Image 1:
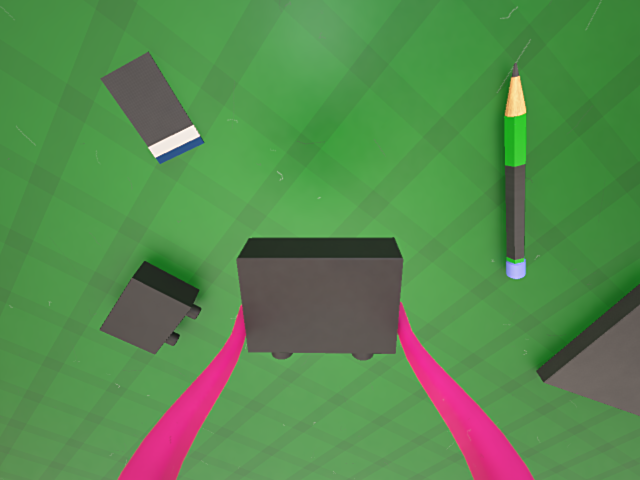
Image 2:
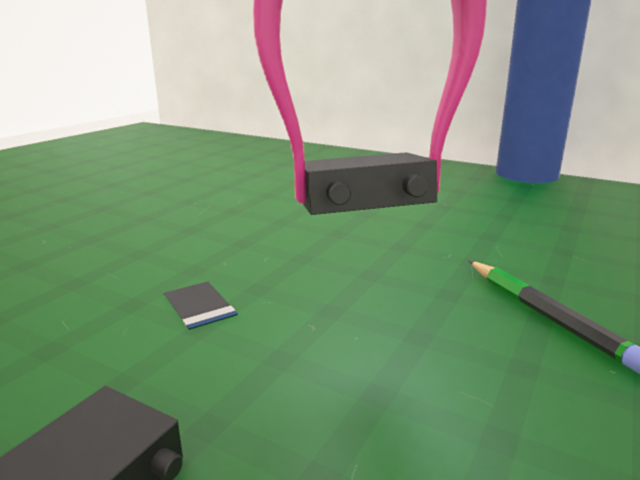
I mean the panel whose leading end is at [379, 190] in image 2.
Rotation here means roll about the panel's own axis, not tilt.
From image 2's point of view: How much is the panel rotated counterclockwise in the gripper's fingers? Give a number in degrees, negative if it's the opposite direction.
3
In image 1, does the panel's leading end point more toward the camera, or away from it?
away
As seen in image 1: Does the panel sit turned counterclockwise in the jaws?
no
